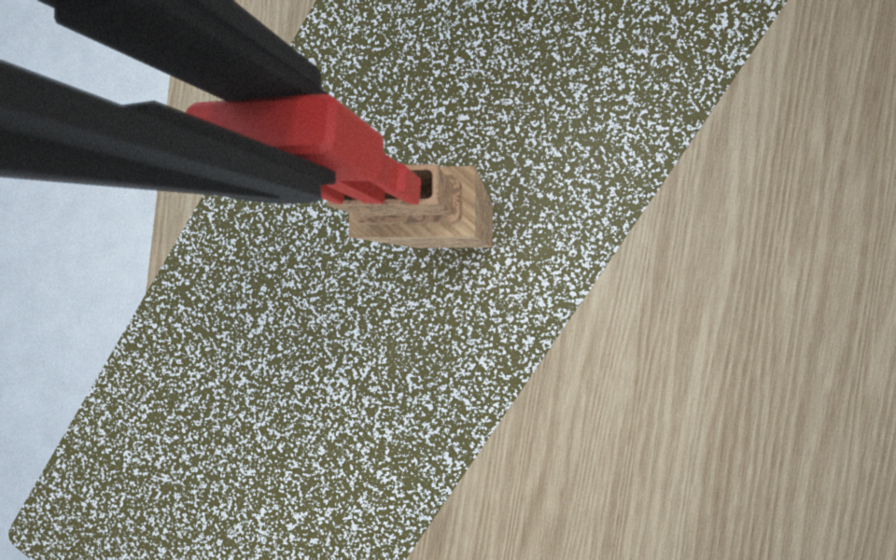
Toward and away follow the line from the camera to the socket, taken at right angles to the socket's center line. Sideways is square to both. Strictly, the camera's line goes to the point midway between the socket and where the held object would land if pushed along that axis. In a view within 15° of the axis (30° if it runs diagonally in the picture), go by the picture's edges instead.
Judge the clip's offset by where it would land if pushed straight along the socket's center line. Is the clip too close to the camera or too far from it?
Too close
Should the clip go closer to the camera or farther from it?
Farther
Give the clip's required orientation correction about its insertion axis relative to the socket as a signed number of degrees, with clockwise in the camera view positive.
-3°
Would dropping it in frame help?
No
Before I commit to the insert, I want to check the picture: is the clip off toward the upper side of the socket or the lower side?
It's off toward the lower side in the picture.
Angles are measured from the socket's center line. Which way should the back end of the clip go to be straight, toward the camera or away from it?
Toward the camera, by 12°.
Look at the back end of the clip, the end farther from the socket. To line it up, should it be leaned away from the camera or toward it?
Toward it
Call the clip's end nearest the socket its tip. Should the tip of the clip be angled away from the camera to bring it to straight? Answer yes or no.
yes
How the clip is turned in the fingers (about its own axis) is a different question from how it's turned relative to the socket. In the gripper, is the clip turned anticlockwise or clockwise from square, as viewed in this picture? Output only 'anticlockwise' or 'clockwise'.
clockwise
